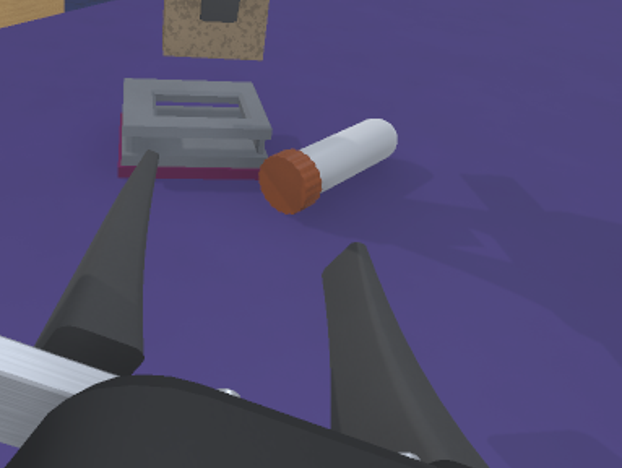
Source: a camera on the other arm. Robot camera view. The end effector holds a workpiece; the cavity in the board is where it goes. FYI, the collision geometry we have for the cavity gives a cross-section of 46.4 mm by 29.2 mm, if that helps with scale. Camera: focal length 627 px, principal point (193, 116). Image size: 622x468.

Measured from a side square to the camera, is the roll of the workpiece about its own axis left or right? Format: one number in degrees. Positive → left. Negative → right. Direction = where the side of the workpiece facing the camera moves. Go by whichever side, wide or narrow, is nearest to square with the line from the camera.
-6

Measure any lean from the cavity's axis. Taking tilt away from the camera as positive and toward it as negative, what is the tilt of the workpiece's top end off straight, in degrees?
+5°

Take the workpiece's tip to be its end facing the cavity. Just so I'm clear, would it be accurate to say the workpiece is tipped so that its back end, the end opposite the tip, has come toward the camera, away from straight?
No

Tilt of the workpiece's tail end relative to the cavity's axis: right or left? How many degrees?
0 degrees

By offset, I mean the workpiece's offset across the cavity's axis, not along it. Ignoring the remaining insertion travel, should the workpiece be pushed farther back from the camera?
Yes.

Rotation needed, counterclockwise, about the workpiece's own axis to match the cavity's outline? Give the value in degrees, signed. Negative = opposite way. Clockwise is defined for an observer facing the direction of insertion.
2

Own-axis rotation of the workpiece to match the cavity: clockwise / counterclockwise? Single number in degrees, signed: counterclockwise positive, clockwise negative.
2

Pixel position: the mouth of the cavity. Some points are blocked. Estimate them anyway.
(200, 103)

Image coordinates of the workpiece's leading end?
(210, 50)

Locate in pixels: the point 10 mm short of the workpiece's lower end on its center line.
(212, 29)

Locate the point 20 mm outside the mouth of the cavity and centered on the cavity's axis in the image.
(202, 68)

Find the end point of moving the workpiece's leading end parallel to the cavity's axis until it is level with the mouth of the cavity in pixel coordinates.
(204, 121)

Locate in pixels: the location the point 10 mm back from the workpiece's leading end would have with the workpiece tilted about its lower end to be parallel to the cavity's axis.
(212, 30)

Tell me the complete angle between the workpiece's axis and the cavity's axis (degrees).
5 degrees
